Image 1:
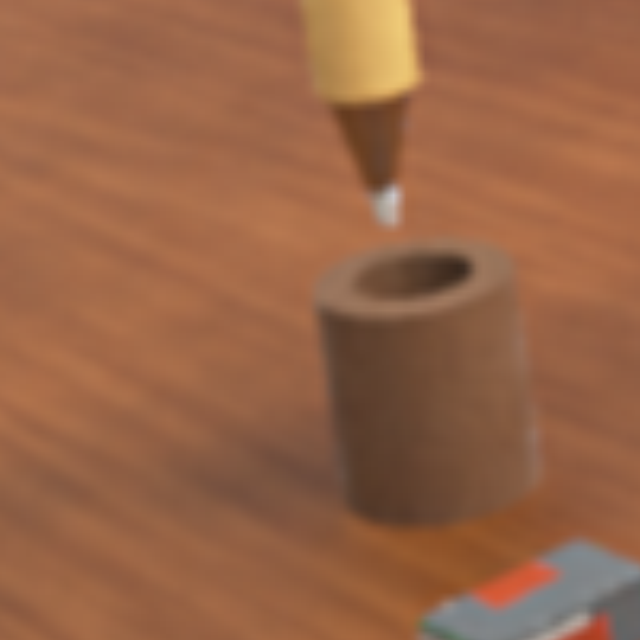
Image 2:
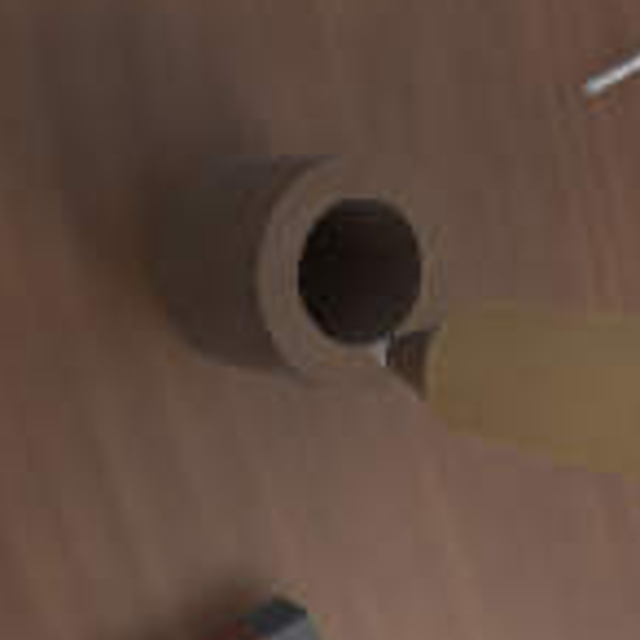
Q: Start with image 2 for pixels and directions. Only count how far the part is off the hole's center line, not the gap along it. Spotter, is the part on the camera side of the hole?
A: Yes
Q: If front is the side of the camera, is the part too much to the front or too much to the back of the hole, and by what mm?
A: Too much to the front, 4.2 mm.
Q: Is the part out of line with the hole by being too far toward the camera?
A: Yes
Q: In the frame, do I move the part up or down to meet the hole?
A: up
